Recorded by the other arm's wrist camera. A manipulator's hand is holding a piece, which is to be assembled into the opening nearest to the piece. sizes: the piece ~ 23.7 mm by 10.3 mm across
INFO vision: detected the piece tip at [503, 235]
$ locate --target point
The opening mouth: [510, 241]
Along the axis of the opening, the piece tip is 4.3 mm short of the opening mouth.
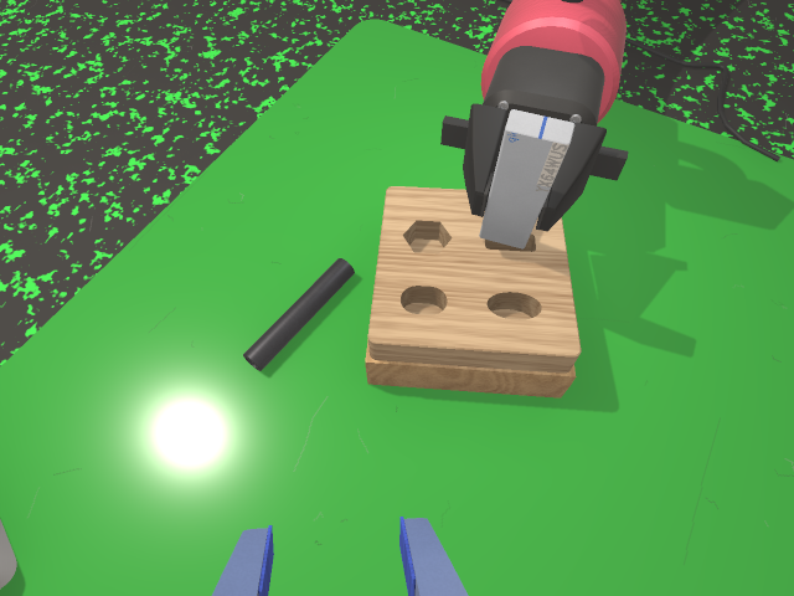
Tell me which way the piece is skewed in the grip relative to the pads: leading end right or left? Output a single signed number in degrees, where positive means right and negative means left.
-2
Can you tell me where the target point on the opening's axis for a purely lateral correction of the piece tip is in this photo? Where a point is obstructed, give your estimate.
[511, 235]
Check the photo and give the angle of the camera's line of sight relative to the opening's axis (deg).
43°
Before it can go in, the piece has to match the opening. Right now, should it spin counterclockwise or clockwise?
counterclockwise
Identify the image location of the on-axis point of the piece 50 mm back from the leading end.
[522, 179]
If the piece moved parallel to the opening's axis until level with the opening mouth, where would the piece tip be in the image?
[502, 240]
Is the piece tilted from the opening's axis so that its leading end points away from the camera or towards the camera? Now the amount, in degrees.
away, 14°
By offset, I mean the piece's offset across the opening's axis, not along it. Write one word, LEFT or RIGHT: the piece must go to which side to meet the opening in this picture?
RIGHT
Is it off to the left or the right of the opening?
left
